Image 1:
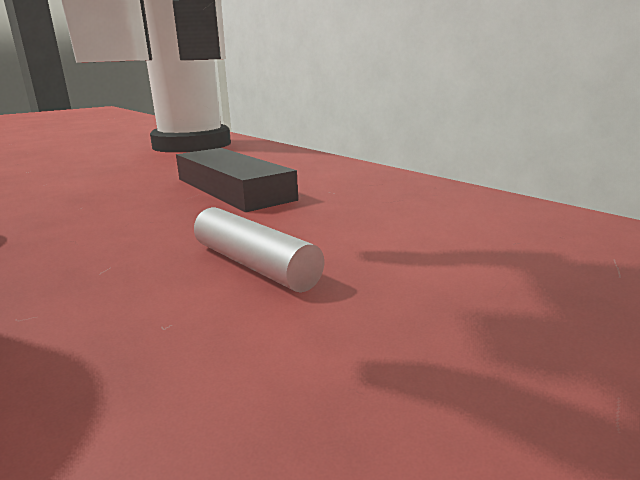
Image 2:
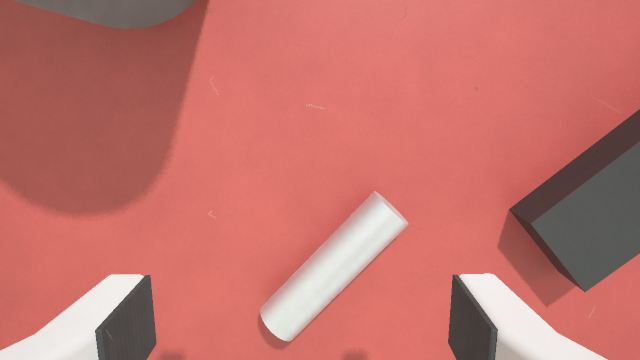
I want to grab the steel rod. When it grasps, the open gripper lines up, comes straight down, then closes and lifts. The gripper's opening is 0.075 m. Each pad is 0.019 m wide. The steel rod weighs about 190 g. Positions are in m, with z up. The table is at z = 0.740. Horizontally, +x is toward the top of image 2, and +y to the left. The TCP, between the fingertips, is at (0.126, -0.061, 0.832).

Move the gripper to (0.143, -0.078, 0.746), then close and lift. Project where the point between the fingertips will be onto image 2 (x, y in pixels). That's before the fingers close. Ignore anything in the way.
(349, 176)

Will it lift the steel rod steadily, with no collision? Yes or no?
No
